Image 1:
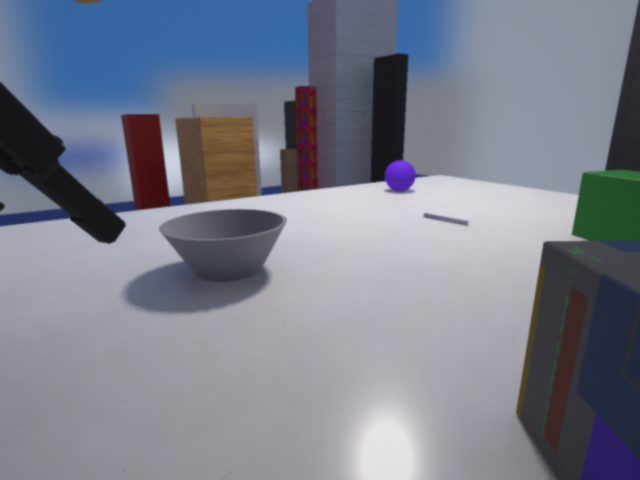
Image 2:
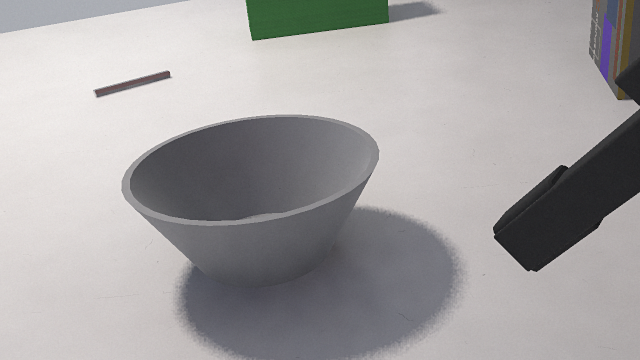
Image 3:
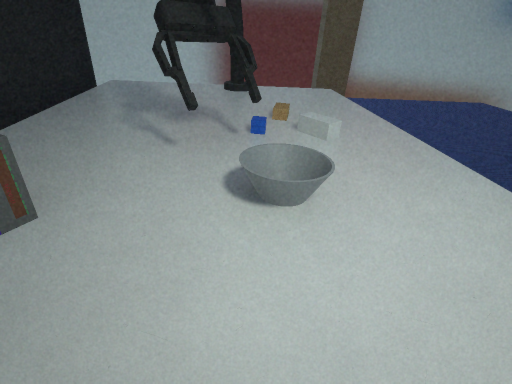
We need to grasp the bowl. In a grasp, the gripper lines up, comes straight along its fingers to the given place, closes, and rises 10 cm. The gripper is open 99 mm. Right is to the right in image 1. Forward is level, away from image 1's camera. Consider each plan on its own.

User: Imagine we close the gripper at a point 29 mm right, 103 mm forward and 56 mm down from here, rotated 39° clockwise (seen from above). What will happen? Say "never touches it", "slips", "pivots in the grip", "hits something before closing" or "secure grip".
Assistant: slips

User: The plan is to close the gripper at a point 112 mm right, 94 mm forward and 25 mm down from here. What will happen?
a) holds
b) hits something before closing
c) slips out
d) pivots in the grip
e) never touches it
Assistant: e

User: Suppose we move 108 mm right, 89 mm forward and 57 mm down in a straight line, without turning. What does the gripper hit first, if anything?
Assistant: The bowl

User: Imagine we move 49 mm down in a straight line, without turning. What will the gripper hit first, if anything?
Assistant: Nothing

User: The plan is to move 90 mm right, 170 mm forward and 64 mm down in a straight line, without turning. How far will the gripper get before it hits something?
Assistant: About 112 mm

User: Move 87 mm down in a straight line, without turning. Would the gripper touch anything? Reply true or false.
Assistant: true
